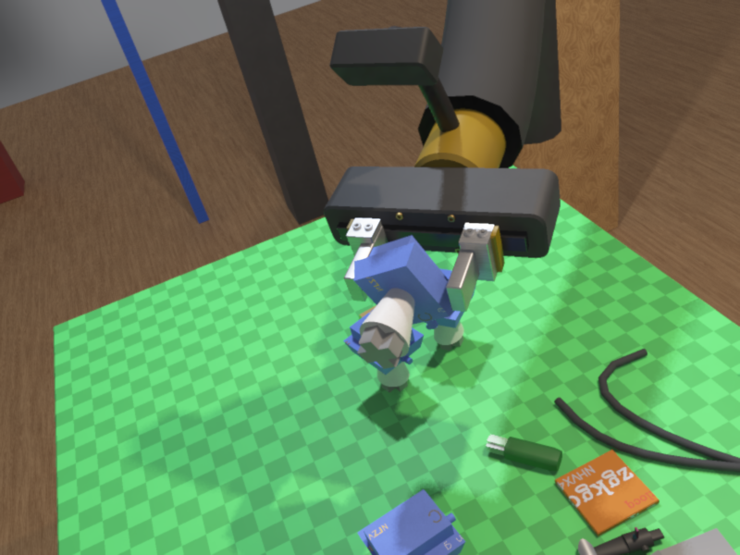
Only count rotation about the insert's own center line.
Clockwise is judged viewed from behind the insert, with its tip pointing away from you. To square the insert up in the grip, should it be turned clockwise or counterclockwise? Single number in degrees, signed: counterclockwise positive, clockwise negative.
+24
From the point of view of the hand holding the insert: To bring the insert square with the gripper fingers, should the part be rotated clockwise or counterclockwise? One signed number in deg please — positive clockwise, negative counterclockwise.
-24
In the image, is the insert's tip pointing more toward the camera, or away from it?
toward
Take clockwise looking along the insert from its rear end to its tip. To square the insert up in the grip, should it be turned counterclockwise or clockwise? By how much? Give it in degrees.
counterclockwise, 24 degrees
